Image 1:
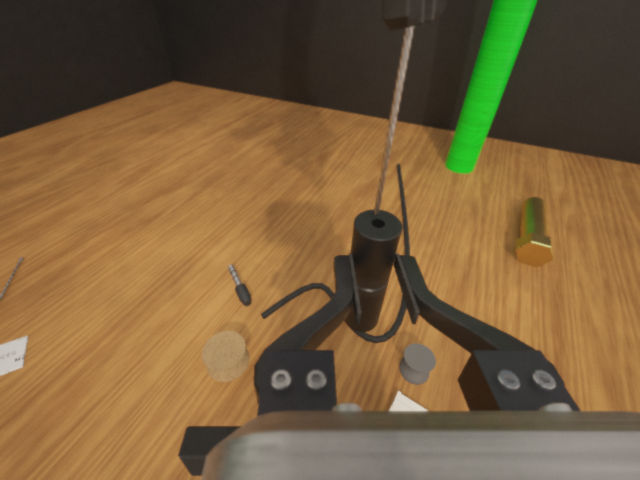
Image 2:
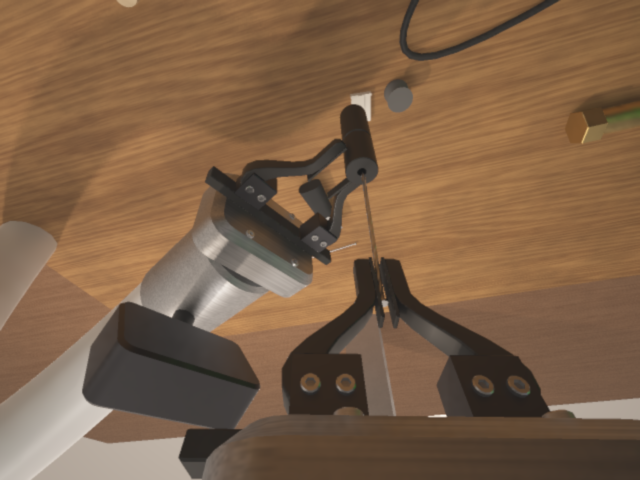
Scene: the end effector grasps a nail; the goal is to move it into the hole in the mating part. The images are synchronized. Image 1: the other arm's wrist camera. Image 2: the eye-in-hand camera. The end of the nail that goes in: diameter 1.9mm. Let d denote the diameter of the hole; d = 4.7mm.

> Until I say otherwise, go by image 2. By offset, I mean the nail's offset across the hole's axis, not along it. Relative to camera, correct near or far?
Far
